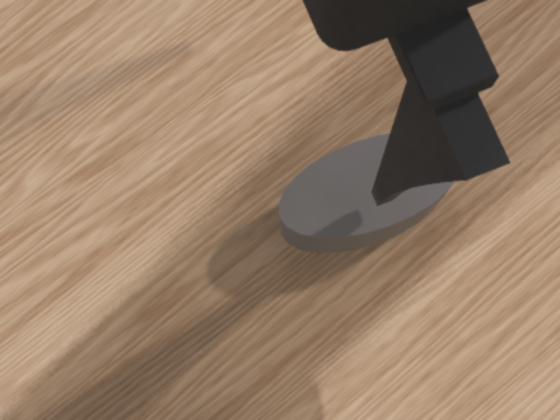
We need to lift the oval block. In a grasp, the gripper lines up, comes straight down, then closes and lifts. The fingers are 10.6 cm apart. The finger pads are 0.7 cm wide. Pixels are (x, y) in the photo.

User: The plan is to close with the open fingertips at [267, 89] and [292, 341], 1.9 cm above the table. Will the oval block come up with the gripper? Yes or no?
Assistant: No
